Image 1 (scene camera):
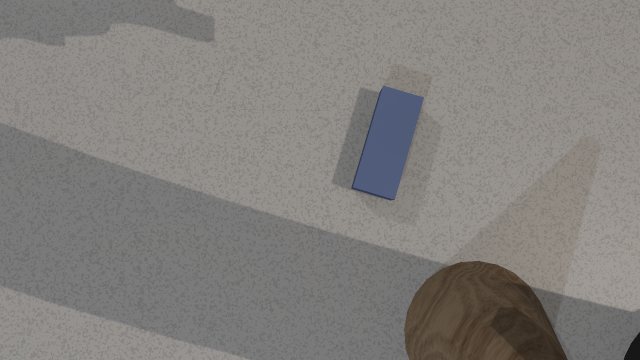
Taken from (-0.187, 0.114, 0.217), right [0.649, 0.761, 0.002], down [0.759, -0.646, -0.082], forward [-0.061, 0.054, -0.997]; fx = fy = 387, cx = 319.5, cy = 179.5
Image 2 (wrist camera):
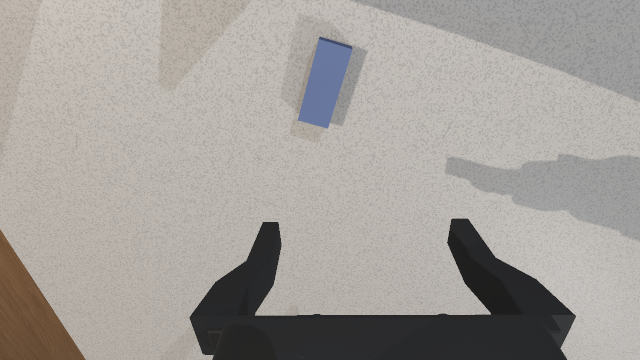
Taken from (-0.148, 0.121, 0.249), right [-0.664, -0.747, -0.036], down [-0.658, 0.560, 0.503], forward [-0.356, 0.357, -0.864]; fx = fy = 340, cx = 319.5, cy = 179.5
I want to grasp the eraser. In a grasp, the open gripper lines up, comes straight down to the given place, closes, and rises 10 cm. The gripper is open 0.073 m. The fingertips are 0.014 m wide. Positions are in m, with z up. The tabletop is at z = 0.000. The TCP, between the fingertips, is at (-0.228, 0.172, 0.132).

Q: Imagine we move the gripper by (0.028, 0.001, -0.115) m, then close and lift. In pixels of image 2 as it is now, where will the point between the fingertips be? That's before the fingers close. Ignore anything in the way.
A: (325, 104)

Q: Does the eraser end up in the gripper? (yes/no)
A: no
